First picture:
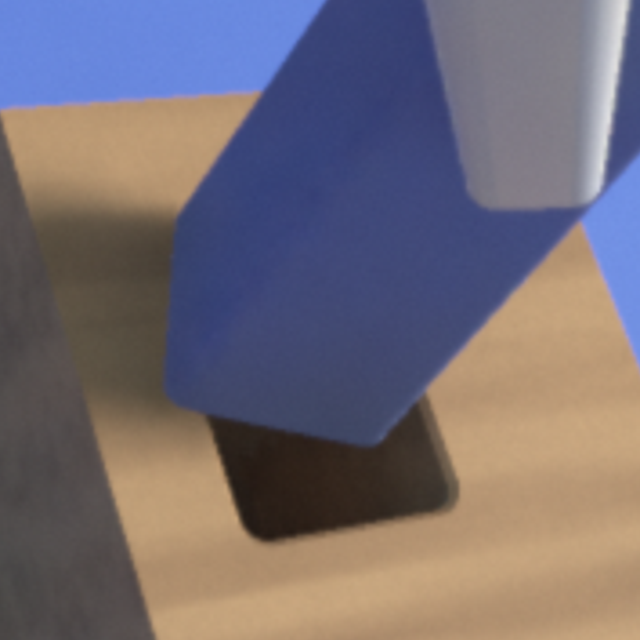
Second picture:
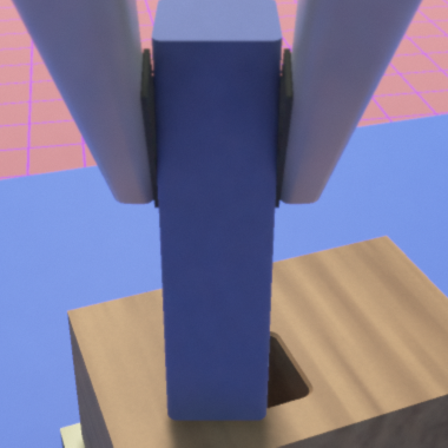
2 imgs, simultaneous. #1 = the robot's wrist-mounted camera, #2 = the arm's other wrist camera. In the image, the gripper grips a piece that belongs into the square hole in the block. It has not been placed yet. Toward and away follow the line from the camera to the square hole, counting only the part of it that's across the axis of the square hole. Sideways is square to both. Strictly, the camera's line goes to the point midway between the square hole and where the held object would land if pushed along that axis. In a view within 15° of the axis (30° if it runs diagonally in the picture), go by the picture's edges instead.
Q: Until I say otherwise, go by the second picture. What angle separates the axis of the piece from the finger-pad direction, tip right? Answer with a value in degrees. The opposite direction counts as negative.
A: 0
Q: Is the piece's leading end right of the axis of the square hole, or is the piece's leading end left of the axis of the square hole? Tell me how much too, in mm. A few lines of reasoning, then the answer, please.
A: Tip at (216, 383), square hole at (249, 372)
Gap along the axis ≈ 1.1 mm
Pushed straight in, it lands at (216, 388)
Its miss has a component of 32.6 px left
Scale that way ≈ 5.27 px/mm
Offset = 32.6 / 5.27 = 6.2 mm
=> Left, 6.2 mm
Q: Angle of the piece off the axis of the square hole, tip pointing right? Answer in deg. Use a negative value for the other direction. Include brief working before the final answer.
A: Tip at (216, 383)
50 mm back along its center line: (216, 149)
If it were straight, that would be at (216, 149)
The difference has a component of 0.0 px left
At about 6.39 px/mm, that's 0.0 / 6.39 = 0.0 mm
Its rear end leans asin(0.0 / 50) = 0° that way
=> 0
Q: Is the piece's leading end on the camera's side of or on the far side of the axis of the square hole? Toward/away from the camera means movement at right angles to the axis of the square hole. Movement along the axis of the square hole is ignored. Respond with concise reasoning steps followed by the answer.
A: The second picture: tip at (216, 383), square hole at (249, 372)
The first picture: tip at (279, 324), square hole at (320, 414)
Let g be the gap along the axis, d the offset away from the second picture's camera, and s the offset to the right in the second picture
s ≈ -6.2 mm
In the second picture it looks -2.3 mm out along the axis: 0.72 g + 0.7 d + 0.02 s = -2.3
In the first picture it looks -6.9 mm across the axis (right is positive): 0.84 d + 0.54 s = -6.9
Solving: g = 1.1 mm, d = -4.2 mm
=> Camera's side
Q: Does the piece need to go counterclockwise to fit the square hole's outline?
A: Yes
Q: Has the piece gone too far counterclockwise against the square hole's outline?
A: No
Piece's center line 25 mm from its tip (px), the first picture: (412, 156)
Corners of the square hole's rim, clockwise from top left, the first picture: (180, 323), (385, 297), (459, 504), (250, 542)
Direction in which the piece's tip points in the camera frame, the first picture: [-0.47, 0.54, 0.70]
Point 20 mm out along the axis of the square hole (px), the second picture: (252, 290)
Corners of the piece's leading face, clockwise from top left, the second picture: (171, 350), (262, 350), (267, 420), (166, 420)
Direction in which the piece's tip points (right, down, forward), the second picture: [0.00, 0.86, 0.50]
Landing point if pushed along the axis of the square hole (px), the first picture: (273, 331)
